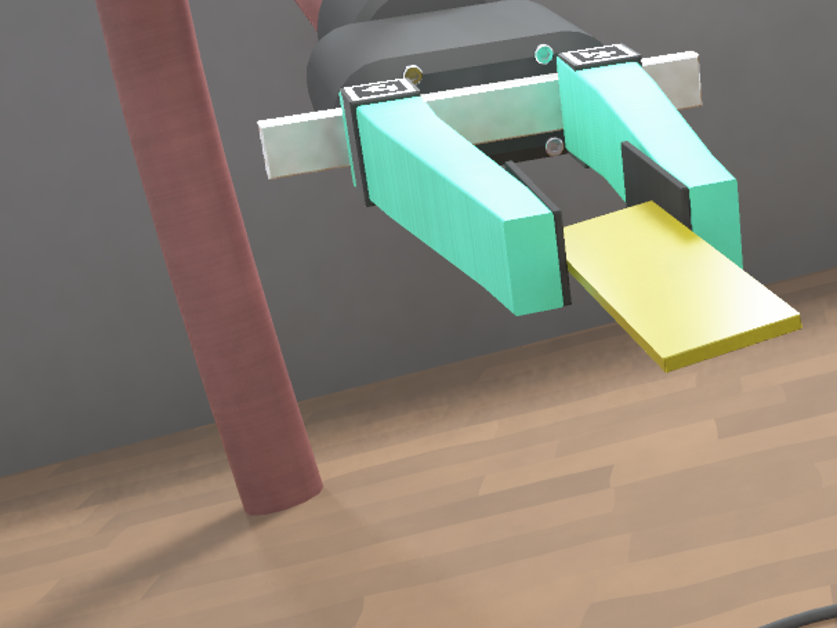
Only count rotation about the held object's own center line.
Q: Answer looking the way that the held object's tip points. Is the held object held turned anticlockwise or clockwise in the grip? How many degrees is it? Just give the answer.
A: 7° clockwise
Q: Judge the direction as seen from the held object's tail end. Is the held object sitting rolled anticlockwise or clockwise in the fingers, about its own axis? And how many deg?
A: 7° clockwise
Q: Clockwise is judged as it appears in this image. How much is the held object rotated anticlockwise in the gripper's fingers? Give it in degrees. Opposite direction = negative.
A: +7
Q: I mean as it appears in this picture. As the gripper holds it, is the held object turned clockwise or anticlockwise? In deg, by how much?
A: 7° anticlockwise
